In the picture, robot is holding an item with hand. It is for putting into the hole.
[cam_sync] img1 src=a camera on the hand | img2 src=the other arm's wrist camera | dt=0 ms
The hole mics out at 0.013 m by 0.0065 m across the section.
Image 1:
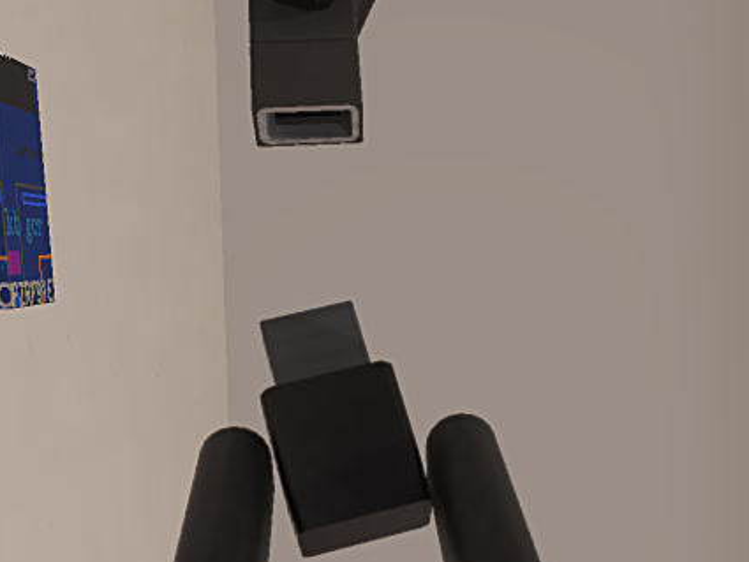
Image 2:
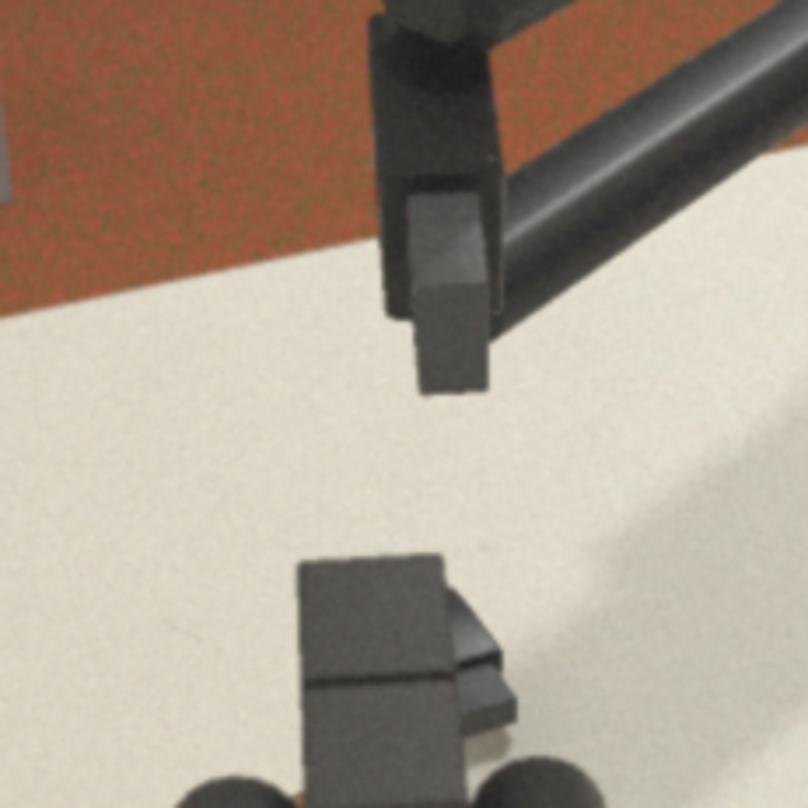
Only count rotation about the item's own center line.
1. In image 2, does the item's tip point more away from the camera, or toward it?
toward

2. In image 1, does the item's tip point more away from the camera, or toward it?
away
